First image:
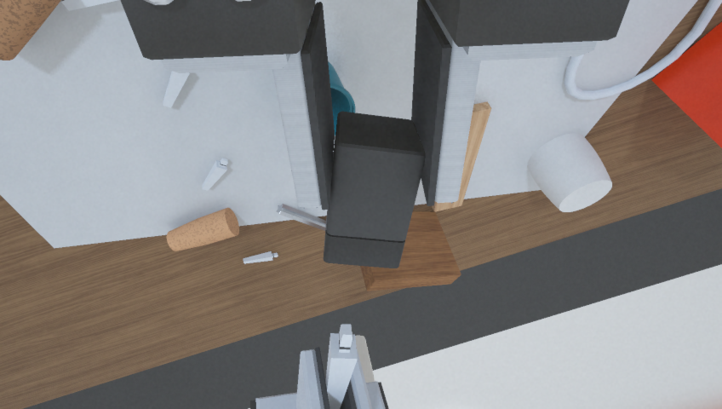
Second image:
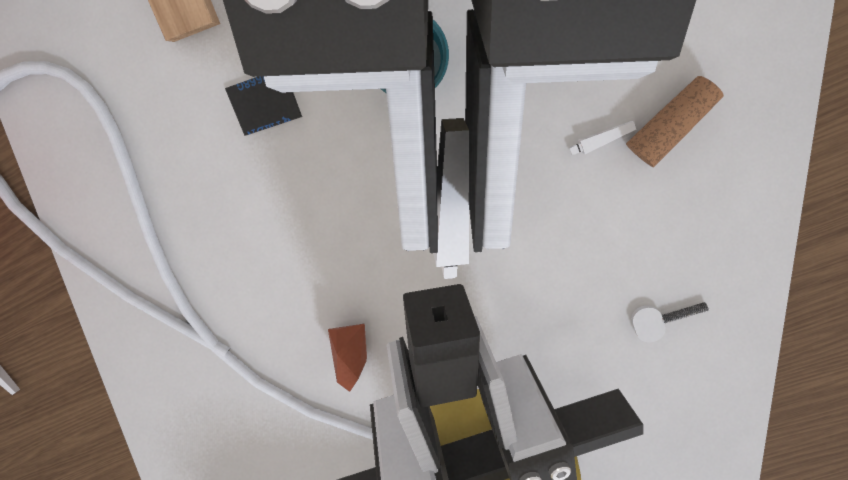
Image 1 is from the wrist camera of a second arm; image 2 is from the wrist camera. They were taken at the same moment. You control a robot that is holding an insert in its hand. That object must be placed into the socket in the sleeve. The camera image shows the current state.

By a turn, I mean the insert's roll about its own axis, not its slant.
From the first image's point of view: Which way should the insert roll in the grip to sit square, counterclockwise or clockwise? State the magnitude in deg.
Counterclockwise, 9 degrees
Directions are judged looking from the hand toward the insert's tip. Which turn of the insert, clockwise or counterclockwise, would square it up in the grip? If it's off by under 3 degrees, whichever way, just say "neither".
Clockwise
